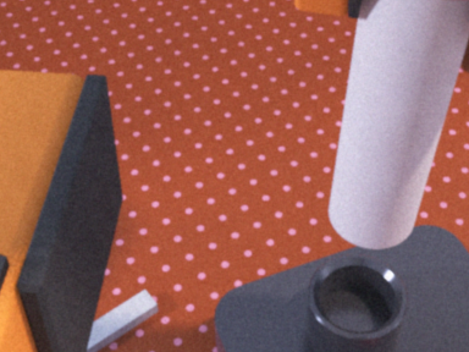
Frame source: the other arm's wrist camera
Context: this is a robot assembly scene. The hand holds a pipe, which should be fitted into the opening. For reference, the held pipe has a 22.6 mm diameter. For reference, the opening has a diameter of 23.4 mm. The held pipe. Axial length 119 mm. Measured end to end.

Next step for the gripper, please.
It's lined up and straight, so guide it straight in.
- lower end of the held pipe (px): [371, 213]
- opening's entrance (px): [357, 294]
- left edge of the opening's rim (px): [319, 286]
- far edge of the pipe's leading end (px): [377, 182]
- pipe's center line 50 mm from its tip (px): [403, 71]
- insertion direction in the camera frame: [-0.01, 0.67, 0.74]
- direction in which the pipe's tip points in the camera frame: [-0.04, 0.67, 0.75]
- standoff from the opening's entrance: 39 mm
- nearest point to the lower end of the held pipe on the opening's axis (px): [371, 213]
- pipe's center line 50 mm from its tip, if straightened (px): [396, 70]
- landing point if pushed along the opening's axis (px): [357, 294]
